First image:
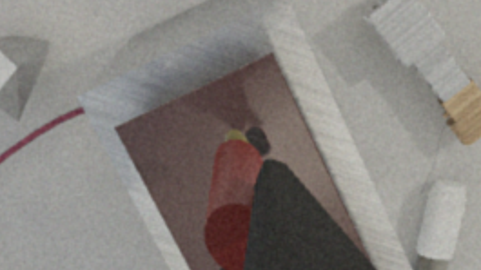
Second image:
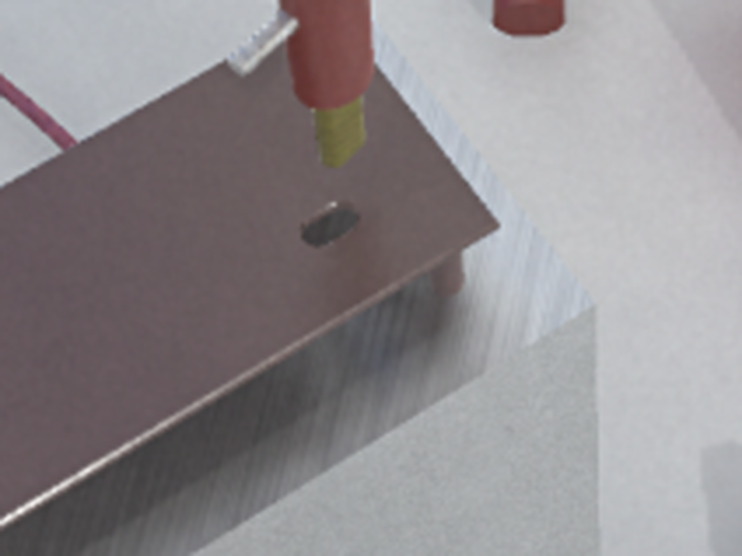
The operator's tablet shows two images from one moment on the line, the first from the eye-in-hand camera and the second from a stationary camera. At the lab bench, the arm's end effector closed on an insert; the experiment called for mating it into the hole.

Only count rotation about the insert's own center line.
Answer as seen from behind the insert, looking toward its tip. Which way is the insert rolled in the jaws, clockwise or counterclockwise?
clockwise
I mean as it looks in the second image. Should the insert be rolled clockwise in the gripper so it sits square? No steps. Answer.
no
